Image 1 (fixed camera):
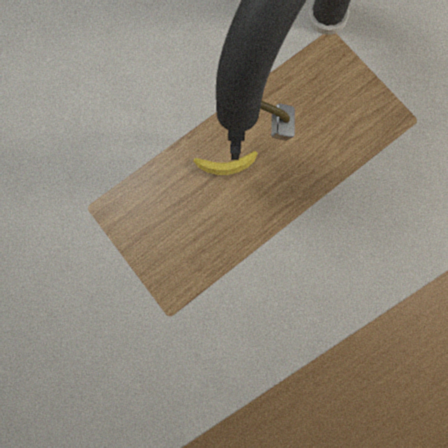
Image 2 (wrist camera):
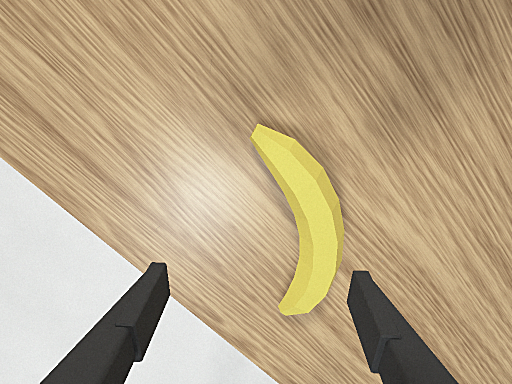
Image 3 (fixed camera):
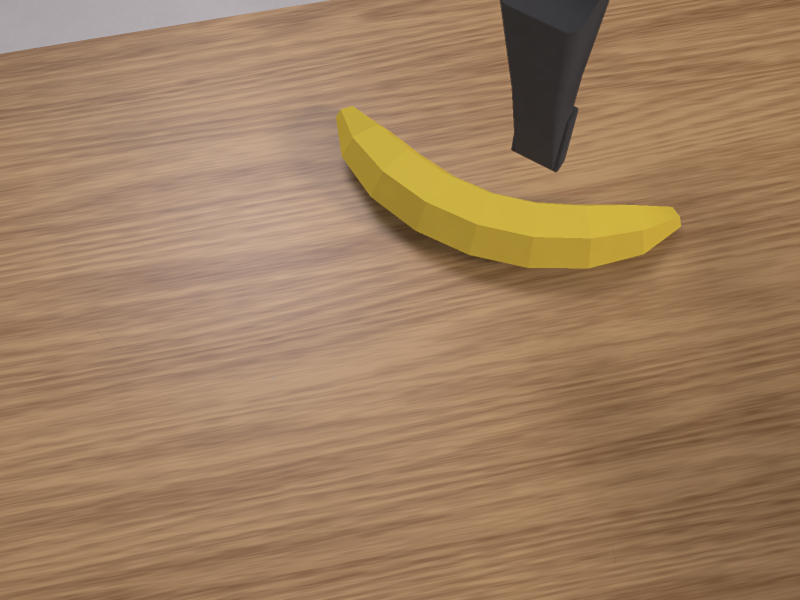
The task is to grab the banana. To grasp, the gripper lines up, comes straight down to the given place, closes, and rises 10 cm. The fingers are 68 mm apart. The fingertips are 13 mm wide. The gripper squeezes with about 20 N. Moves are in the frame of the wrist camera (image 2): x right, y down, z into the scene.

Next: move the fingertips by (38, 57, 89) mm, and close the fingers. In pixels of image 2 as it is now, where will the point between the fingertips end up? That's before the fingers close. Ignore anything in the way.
(312, 323)

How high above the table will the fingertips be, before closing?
13 mm

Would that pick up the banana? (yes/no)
no
